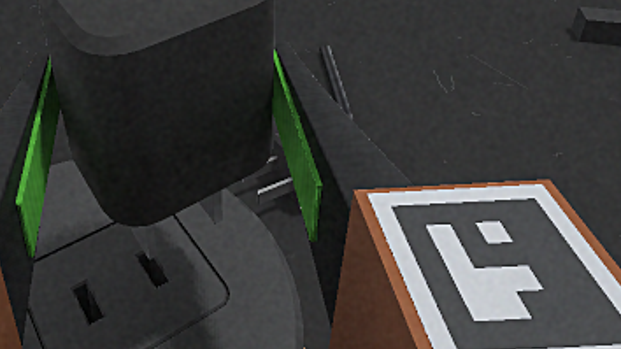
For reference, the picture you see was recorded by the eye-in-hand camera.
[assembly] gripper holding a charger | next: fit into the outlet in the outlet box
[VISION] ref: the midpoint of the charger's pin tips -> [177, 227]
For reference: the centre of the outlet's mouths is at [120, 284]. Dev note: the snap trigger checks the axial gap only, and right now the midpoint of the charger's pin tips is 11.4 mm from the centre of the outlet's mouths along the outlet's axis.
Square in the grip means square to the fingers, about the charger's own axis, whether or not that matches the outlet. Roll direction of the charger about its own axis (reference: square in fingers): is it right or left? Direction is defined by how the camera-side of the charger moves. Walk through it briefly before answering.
Across its tip, its midline runs from [140, 247] to [212, 209]
Square in the fingers, that would run from [136, 230] to [219, 224]
So it's rolled about 27° right
Answer: Right
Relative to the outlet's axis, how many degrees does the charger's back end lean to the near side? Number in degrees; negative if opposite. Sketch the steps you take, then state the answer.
If it were straight, the charger would be seen about 39° from end-on
It's seen about 38° from end-on
Its back end leans 39 - 38 = 1° to the near side, so its tip points to the far side
Answer: +1
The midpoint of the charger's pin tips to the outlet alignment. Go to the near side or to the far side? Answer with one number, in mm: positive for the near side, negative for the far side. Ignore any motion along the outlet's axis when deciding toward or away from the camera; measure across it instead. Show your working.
Tip at [177, 227], outlet at [120, 284]
Gap along the axis ≈ 11.4 mm
Pushed straight in, it lands at [179, 270]
Its miss has a component of 6.9 px to the far side
Scale that way ≈ 5.09 px/mm
Offset = 6.9 / 5.09 = 1.4 mm
Answer: +1.4
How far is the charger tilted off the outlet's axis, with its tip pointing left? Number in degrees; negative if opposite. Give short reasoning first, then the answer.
Tip at [177, 227]
30 mm back along its center line: [163, 90]
If it were straight, that would be at [171, 87]
The difference has a component of 8.2 px left
At about 6.87 px/mm, that's 8.2 / 6.87 = 1.2 mm
Its back end leans asin(1.2 / 30) = 2° that way, so its tip points right
Answer: -2
